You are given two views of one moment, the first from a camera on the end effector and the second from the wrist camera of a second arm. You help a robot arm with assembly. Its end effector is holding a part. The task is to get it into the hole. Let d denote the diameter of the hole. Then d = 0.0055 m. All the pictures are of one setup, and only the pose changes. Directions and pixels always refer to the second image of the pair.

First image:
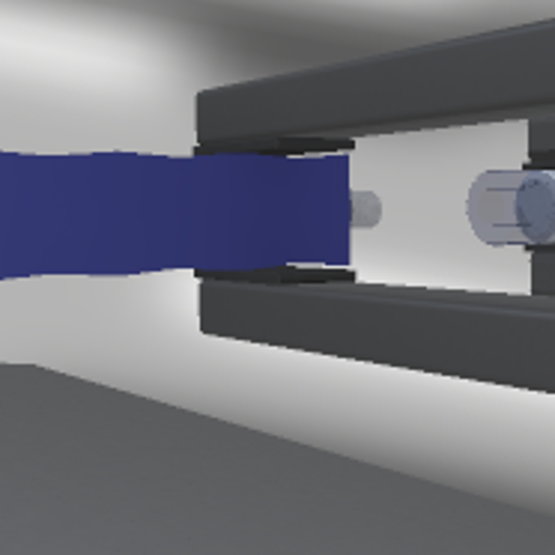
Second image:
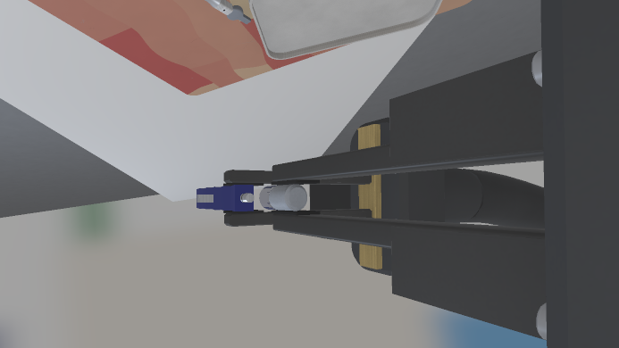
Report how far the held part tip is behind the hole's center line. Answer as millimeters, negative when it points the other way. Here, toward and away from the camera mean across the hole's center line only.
0.0
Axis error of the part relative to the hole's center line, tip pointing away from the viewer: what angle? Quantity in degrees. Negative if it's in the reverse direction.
0
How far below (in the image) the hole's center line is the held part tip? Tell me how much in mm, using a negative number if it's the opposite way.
0.0
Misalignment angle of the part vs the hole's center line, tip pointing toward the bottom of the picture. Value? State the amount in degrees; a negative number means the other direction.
0
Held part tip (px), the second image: (250, 197)
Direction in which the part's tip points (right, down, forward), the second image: [0.47, -0.01, -0.88]

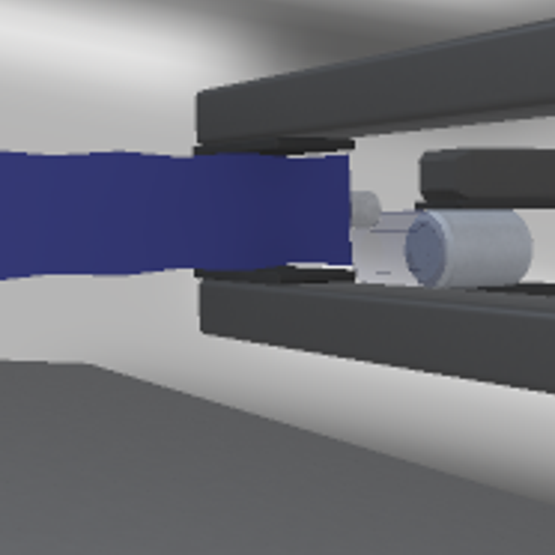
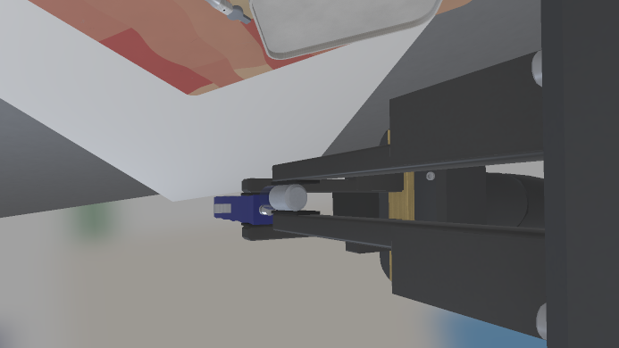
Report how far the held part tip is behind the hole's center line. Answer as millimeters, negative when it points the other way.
+0.6
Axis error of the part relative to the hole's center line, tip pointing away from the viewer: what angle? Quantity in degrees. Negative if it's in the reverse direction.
-4
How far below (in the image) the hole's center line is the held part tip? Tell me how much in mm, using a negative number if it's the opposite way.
+5.6
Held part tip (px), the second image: (270, 210)
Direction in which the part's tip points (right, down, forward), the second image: [0.41, -0.01, -0.91]

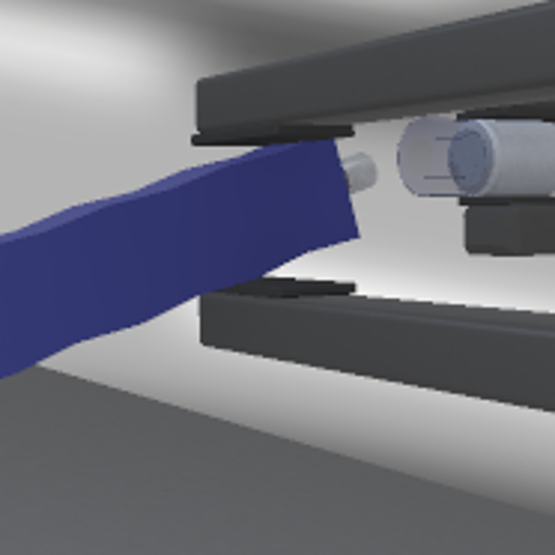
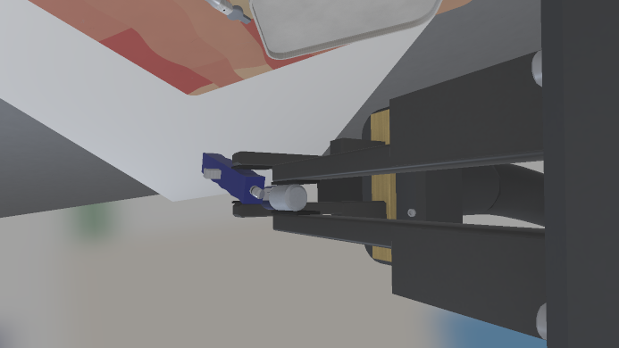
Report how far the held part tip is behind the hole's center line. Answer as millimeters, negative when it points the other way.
+0.1
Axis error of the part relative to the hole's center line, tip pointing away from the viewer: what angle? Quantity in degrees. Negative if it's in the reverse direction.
0
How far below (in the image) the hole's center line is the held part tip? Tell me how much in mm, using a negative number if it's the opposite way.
-1.7
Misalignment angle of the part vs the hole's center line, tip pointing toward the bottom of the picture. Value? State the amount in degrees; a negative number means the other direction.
+16
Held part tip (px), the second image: (260, 194)
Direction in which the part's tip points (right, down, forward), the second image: [0.46, 0.27, -0.85]

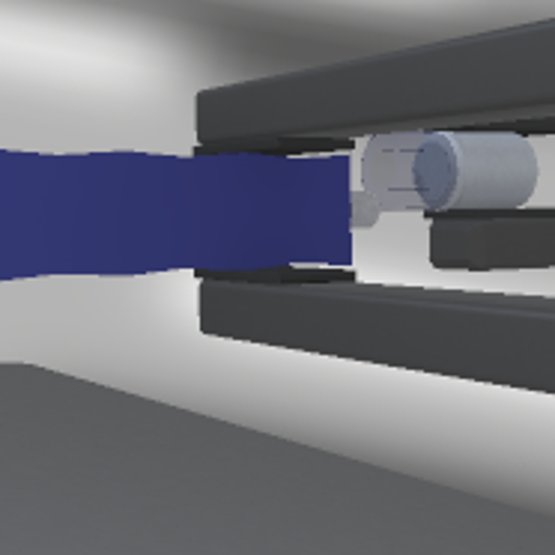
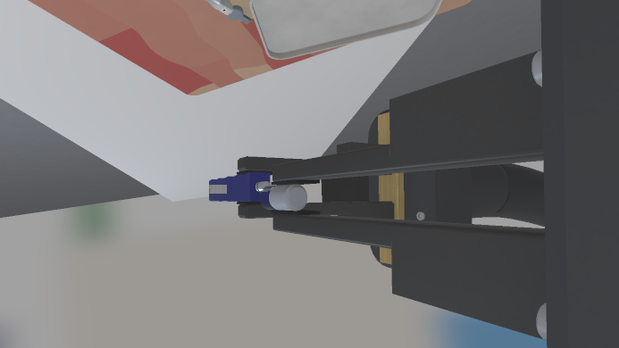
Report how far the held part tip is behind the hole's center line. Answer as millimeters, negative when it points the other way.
-0.1
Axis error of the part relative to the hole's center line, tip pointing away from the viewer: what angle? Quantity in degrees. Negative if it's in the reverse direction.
-2
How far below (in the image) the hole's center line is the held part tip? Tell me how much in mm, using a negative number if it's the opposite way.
-5.2
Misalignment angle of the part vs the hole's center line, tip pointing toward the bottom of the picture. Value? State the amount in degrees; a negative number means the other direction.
0
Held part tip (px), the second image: (266, 186)
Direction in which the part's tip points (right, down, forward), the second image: [0.43, -0.01, -0.90]

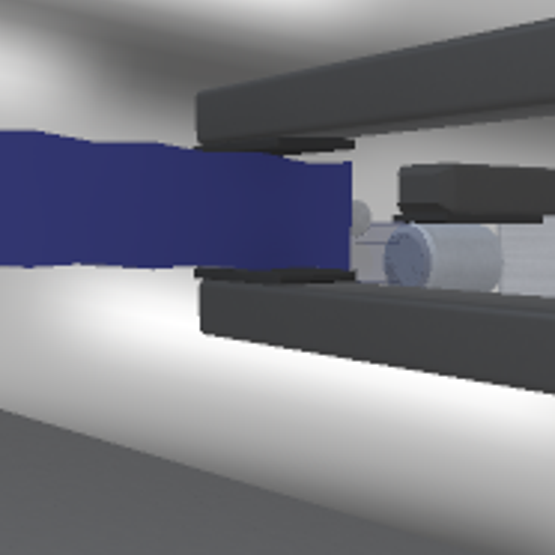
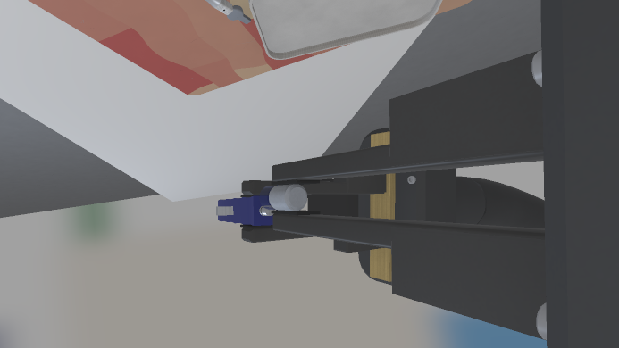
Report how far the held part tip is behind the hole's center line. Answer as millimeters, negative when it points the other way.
+0.6
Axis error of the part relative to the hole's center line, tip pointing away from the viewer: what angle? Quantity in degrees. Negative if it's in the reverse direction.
-6
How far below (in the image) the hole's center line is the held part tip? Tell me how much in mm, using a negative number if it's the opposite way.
+5.9
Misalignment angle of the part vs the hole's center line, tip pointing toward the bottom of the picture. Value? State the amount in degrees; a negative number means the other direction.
-1
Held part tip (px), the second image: (269, 210)
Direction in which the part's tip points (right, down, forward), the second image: [0.38, -0.04, -0.92]
